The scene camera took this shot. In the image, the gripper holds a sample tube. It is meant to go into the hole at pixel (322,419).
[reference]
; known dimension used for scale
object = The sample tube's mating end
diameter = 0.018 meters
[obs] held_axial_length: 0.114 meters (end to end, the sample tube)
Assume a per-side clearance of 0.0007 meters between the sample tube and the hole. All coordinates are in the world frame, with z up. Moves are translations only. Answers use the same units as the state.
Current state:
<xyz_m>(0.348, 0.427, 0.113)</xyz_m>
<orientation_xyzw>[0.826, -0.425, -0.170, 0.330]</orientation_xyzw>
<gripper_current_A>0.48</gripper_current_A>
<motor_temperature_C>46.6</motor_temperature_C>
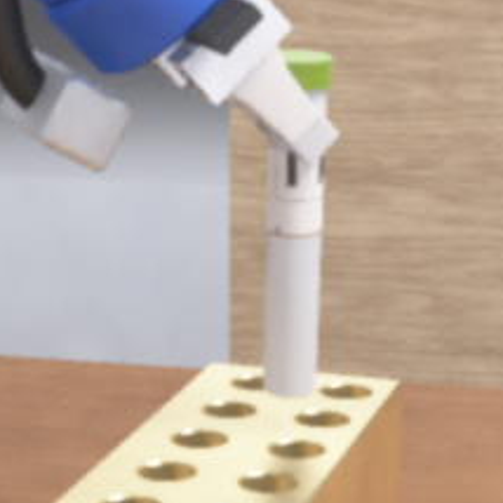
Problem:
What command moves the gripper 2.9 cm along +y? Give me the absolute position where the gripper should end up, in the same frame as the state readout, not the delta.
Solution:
(0.348, 0.456, 0.113)
